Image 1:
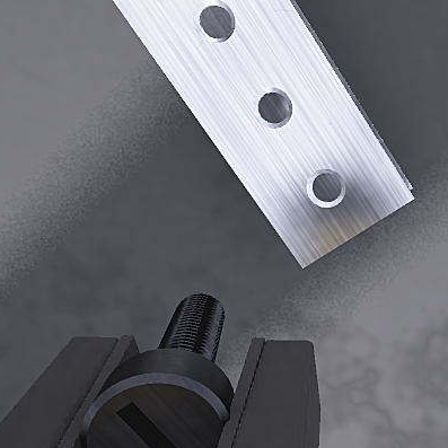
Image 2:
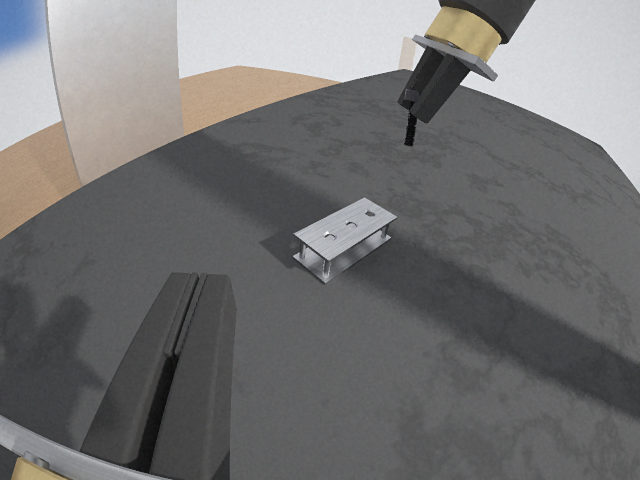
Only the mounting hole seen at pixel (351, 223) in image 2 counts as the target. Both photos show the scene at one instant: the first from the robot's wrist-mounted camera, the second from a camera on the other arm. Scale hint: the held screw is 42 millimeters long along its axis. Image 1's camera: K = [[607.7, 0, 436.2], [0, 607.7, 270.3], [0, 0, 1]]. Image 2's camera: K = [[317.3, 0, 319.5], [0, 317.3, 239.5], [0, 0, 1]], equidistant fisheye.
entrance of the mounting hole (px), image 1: (272, 107)
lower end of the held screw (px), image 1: (200, 314)
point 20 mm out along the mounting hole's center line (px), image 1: (255, 107)
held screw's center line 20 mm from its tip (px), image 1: (185, 360)
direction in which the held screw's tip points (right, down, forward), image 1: [-0.25, -0.26, 0.93]
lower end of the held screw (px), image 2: (408, 145)
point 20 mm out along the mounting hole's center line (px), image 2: (355, 203)
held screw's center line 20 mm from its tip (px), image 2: (412, 119)
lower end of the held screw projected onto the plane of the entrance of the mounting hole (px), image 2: (389, 221)
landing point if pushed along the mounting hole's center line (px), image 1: (280, 232)
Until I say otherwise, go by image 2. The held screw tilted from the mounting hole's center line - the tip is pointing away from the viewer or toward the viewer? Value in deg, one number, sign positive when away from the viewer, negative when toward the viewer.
-10
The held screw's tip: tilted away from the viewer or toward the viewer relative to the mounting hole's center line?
toward
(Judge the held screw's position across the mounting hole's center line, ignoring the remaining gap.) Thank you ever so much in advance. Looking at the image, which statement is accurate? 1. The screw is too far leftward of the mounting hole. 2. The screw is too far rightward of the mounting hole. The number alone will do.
2
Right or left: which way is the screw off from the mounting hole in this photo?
It's off to the right.
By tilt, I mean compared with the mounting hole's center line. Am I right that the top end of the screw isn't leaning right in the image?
Yes
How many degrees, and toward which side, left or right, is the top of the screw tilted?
4 degrees, left
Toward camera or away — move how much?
16 mm toward the camera.
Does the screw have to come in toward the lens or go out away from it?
in
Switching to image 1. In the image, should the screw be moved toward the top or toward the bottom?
Top
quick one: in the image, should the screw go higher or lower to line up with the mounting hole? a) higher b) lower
a
